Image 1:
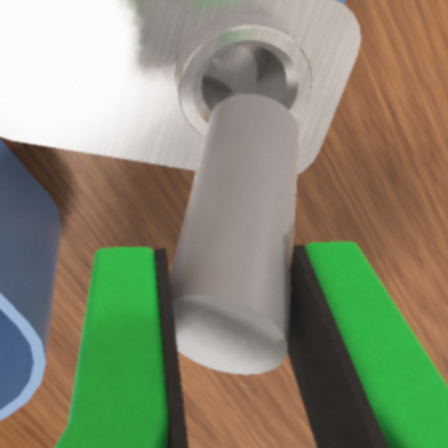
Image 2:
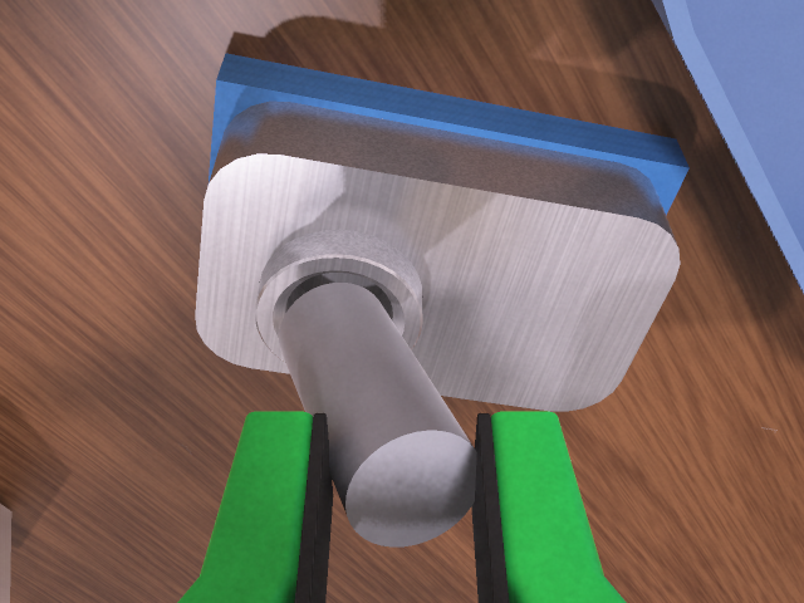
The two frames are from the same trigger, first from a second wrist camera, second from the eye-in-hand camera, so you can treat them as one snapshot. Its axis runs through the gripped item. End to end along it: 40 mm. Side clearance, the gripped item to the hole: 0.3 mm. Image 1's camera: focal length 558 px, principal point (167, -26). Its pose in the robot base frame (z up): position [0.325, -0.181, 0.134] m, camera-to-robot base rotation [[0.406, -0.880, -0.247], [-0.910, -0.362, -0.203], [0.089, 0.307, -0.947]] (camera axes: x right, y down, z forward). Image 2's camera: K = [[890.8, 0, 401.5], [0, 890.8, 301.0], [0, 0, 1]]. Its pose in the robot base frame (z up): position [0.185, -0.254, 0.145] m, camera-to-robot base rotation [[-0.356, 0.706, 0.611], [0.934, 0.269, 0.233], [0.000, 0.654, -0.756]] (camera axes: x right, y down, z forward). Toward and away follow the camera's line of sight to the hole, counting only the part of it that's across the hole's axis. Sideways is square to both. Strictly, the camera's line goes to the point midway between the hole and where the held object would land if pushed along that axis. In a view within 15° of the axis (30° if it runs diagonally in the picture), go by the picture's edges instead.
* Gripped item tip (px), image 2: (333, 332)
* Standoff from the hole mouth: 7.5 mm
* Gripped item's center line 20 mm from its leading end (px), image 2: (369, 401)

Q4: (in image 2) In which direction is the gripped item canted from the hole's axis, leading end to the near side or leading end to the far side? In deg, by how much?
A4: Far side, 14°

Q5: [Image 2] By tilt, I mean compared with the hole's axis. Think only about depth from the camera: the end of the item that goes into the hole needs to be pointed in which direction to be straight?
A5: Toward the camera
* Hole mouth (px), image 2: (338, 322)
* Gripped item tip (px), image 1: (253, 129)
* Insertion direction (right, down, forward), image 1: [-0.09, -0.31, 0.95]

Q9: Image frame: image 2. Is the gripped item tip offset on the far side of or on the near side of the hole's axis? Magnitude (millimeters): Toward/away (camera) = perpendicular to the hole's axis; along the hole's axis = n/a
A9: Near side, 4.5 mm
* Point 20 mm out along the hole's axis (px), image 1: (272, 147)

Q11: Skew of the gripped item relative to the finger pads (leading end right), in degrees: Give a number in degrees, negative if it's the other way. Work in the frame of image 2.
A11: -18
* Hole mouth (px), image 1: (246, 89)

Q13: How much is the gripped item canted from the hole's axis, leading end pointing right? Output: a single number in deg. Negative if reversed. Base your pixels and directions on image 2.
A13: -17

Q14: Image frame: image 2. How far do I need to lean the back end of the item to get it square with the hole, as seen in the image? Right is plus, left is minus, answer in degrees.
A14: -17°
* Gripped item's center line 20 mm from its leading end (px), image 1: (240, 214)
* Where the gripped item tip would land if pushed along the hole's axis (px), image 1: (245, 108)
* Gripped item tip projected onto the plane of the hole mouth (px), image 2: (336, 301)
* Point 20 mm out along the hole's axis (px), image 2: (331, 410)

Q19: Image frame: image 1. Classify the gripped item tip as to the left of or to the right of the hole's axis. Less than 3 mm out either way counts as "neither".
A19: neither

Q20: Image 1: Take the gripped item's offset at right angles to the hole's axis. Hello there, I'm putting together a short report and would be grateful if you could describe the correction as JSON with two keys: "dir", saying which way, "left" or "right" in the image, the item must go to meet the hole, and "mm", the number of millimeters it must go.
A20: {"dir": "right", "mm": 1.8}
